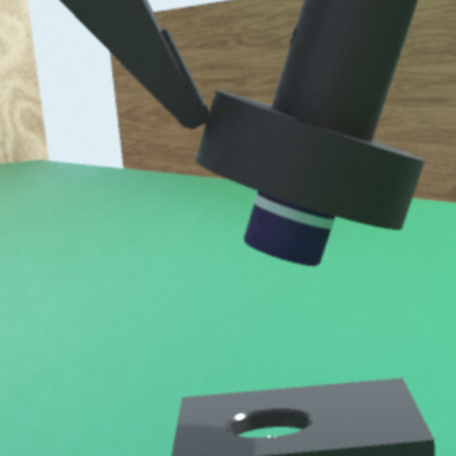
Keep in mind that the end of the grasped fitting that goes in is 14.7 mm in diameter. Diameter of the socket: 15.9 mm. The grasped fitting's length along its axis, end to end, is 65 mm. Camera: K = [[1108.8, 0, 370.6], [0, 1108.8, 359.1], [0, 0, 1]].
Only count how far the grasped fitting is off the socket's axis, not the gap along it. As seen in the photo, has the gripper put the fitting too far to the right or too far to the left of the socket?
It has put it too far to the right.

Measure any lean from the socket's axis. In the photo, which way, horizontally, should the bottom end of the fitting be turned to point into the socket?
Right
